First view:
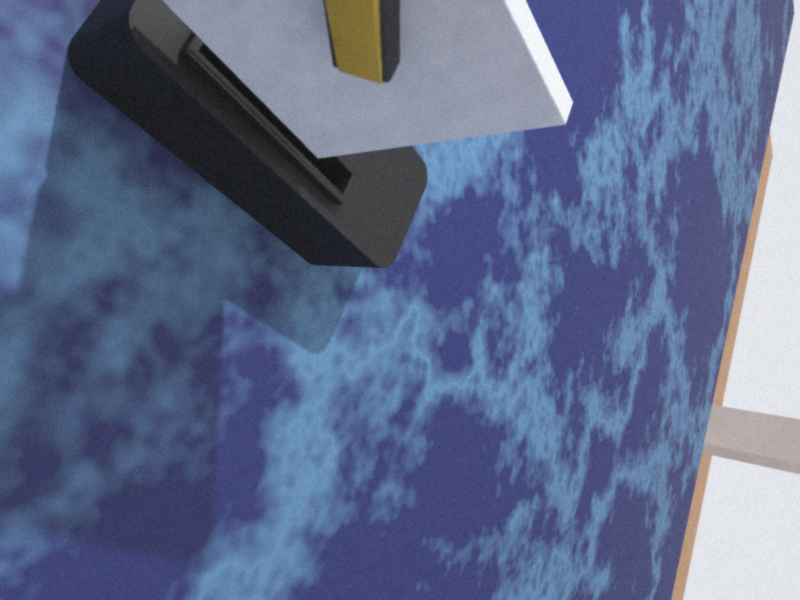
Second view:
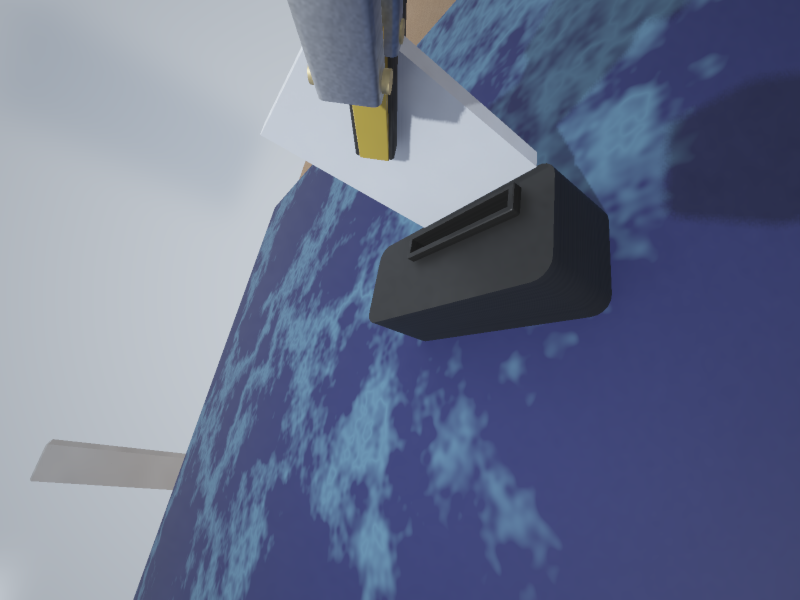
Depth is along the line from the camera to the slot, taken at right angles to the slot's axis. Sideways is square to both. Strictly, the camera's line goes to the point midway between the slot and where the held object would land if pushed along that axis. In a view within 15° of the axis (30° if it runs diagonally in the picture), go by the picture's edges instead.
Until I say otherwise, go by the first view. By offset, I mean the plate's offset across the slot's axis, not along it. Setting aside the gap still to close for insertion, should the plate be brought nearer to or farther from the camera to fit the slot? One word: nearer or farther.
farther
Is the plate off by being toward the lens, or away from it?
Toward the lens, 12 mm.
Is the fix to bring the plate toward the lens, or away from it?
Away from the lens, 12 mm.
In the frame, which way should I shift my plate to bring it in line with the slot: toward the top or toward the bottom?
bottom
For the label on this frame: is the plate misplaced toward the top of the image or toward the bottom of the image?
Top
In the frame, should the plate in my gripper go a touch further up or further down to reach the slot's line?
down
